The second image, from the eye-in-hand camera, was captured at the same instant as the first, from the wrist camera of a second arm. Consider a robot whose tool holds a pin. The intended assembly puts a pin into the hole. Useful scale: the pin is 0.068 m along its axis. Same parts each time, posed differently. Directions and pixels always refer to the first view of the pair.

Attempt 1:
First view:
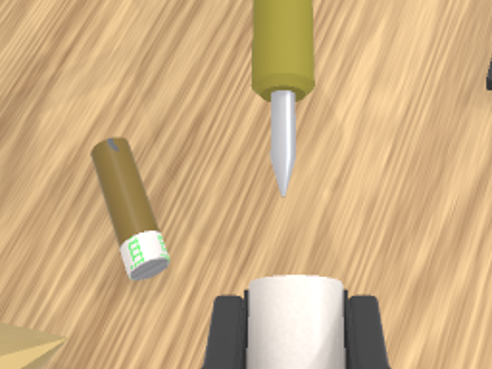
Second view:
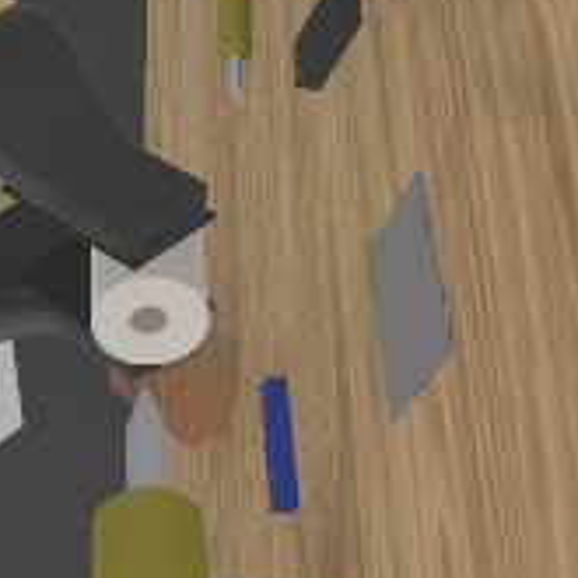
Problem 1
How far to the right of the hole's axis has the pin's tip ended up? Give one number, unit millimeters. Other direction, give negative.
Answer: -2.5
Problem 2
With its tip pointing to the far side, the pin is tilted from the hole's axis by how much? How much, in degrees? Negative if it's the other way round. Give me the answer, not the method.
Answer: 1
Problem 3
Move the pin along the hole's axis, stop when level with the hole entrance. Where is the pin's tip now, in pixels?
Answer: [282, 282]

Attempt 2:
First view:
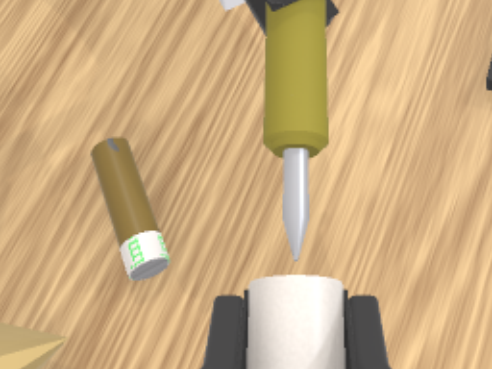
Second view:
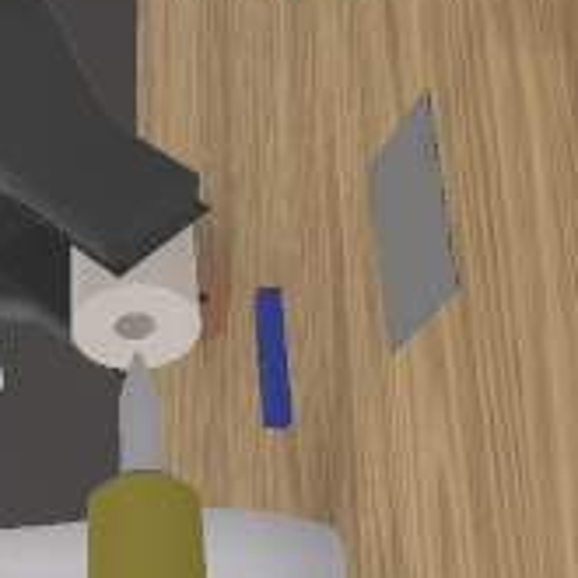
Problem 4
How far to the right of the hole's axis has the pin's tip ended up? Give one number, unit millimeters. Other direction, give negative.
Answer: 0.0
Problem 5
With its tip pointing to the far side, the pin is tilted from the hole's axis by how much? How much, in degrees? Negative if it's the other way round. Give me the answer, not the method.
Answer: 0
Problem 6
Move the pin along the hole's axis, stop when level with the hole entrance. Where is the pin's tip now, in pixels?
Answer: [295, 284]

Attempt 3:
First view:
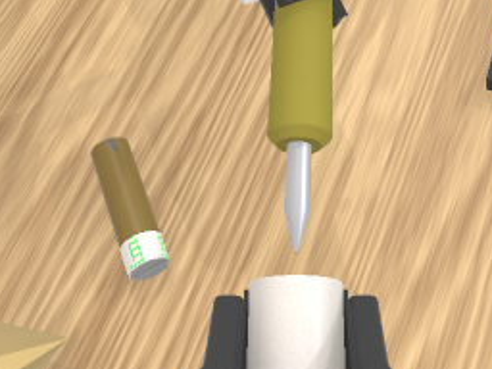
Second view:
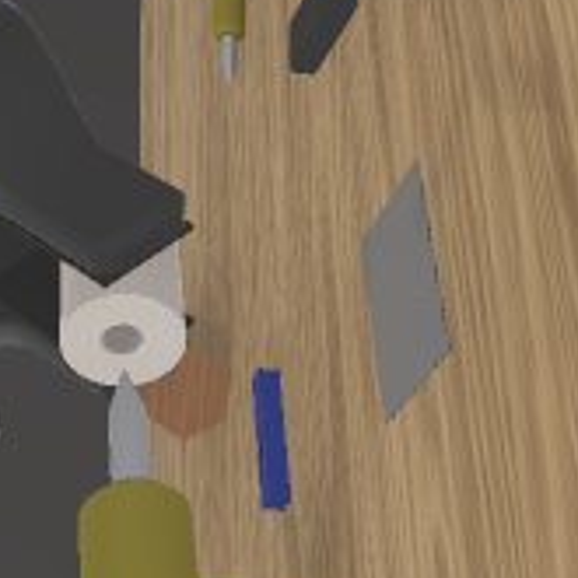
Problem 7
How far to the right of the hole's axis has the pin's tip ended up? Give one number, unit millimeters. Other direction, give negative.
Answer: 0.0
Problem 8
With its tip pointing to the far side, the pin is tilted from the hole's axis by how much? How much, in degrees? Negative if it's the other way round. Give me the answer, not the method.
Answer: -2
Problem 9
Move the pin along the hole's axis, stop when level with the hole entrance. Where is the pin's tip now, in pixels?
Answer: [296, 284]

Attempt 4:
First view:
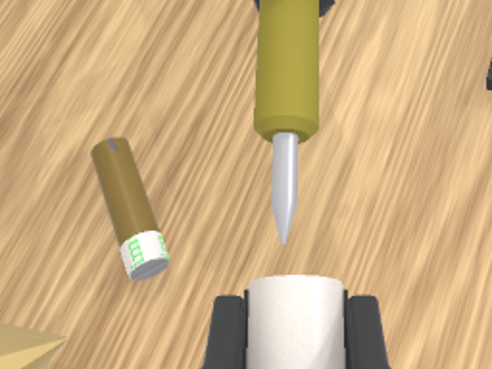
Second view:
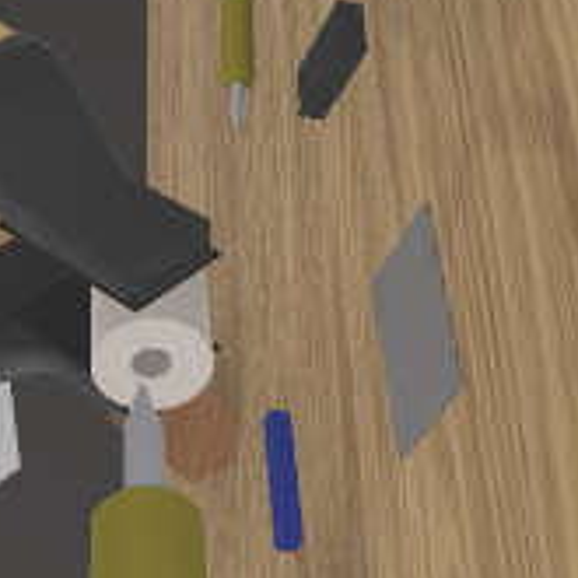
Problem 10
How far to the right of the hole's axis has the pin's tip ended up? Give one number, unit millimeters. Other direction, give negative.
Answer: -2.4
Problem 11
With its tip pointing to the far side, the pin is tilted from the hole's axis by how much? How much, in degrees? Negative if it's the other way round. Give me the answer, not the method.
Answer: 0
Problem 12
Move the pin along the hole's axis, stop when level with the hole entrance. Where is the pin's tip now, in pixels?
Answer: [282, 282]
